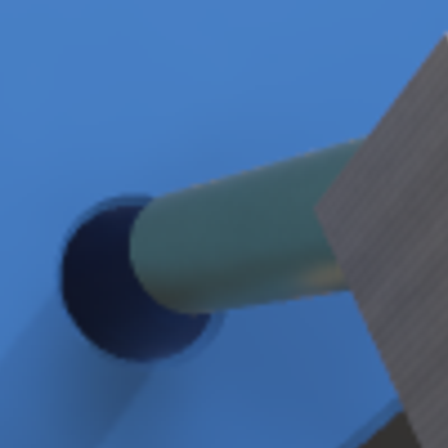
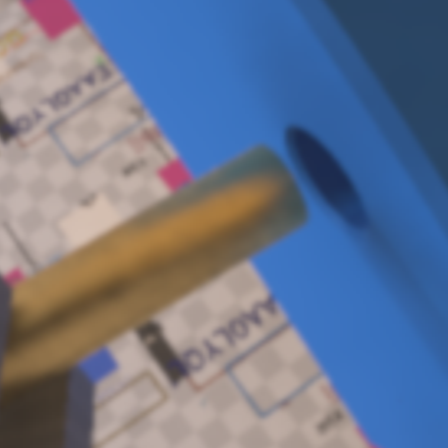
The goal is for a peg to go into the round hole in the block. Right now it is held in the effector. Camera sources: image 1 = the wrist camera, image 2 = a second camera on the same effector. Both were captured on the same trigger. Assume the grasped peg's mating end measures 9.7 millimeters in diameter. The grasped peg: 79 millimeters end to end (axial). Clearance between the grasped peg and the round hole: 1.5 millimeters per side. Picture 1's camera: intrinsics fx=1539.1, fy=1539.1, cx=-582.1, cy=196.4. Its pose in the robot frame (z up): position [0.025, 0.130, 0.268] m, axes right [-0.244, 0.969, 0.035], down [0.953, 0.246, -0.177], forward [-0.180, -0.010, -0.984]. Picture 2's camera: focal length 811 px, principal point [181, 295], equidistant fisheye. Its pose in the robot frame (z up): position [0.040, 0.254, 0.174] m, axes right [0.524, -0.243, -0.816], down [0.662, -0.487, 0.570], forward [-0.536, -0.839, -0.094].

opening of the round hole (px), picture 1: [142, 282]
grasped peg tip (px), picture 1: [188, 252]
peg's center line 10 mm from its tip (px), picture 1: [274, 233]
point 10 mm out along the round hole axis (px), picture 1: [210, 265]
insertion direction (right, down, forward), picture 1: [-0.04, 0.18, 0.98]
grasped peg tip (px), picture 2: [280, 185]
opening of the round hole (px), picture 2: [325, 183]
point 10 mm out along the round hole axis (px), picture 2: [248, 237]
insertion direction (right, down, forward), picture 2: [0.82, -0.57, 0.09]
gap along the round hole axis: 4.1 mm
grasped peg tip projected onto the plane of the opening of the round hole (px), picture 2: [311, 164]
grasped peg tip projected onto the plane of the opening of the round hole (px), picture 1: [161, 259]

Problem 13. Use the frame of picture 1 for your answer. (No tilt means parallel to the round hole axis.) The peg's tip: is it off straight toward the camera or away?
Toward, by 5°.

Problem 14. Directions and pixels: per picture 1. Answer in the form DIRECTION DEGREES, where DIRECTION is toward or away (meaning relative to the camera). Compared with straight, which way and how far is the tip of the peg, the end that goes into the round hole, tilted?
toward 5

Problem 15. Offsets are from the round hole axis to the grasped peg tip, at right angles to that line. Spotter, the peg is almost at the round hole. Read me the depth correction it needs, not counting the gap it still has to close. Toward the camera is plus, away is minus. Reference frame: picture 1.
+2.1 mm
